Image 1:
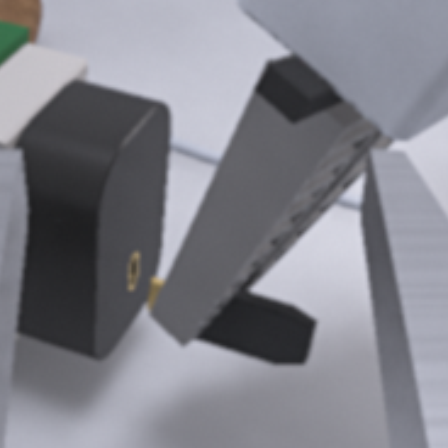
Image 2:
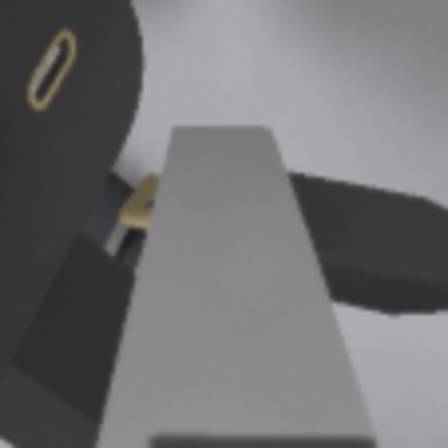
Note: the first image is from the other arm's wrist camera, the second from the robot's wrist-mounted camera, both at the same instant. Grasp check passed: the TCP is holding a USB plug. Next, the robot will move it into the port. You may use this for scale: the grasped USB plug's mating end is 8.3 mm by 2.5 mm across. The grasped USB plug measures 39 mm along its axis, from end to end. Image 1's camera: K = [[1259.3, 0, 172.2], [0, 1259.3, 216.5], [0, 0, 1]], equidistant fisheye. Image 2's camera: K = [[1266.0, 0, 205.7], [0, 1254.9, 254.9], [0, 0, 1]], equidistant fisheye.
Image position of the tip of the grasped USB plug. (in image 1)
[150, 293]
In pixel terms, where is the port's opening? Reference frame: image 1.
[133, 271]
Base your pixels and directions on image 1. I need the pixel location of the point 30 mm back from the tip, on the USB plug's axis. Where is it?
[272, 331]
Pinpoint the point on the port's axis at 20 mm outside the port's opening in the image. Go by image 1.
[209, 295]
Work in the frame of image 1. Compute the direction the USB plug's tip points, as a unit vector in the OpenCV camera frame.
[-0.92, -0.27, 0.27]
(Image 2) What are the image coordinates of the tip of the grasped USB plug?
[135, 198]
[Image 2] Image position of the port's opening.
[52, 69]
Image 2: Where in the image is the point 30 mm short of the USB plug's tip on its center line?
[382, 250]
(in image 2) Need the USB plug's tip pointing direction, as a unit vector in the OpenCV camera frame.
[-0.90, -0.20, 0.38]
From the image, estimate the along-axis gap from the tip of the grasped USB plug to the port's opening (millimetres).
9.8 mm
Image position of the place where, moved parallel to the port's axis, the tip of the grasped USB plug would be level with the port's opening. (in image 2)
[62, 183]
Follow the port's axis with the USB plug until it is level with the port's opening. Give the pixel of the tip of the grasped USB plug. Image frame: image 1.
[111, 281]
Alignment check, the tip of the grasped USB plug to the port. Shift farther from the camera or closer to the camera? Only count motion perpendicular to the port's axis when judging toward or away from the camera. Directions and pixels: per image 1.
Farther
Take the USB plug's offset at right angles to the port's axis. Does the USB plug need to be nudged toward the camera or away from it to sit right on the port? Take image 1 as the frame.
Away from it
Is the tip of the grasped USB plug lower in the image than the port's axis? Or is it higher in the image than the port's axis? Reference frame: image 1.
Lower
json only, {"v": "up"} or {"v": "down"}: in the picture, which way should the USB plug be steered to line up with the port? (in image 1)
{"v": "up"}
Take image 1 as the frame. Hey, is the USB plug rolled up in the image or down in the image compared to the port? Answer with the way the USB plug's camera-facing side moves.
Up
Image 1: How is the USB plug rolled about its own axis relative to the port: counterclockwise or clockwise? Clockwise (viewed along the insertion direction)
Clockwise
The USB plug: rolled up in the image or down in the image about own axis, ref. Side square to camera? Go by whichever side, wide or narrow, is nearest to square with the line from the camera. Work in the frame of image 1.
Down
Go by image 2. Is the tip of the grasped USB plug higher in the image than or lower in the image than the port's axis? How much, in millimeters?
Lower, 12.9 mm
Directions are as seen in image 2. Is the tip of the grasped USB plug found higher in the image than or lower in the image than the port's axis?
Lower
